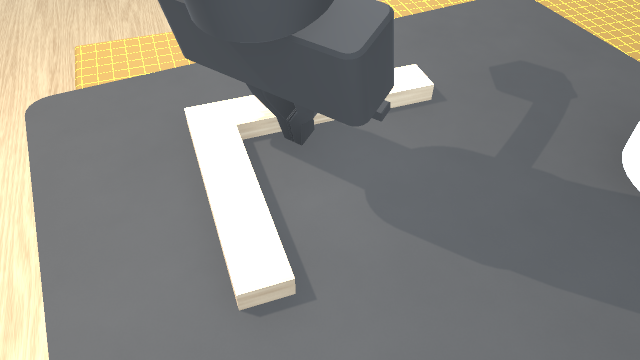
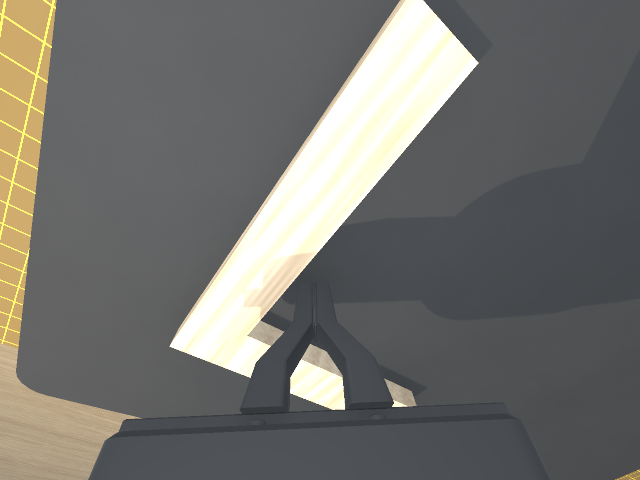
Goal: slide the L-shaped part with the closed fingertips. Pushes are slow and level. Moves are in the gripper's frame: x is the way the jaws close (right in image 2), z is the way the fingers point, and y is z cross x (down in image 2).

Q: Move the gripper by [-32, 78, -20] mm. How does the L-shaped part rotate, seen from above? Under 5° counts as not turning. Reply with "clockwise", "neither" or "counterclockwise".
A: neither
